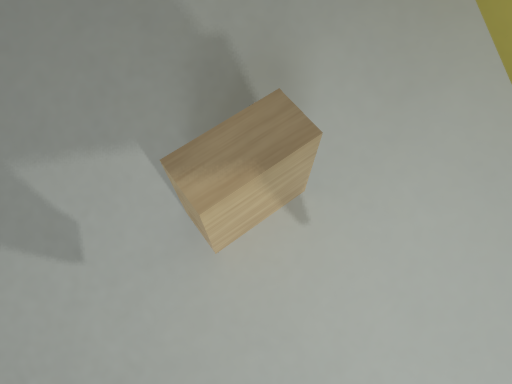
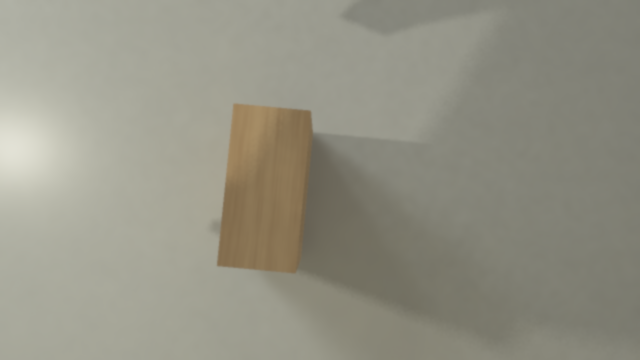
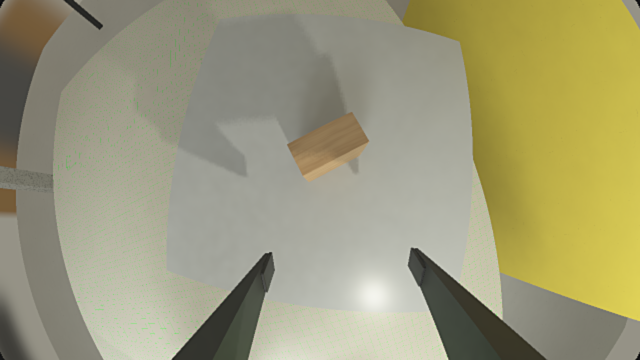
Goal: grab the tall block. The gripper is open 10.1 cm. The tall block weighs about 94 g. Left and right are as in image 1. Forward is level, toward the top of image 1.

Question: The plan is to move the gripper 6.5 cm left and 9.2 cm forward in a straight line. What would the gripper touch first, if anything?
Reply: Nothing
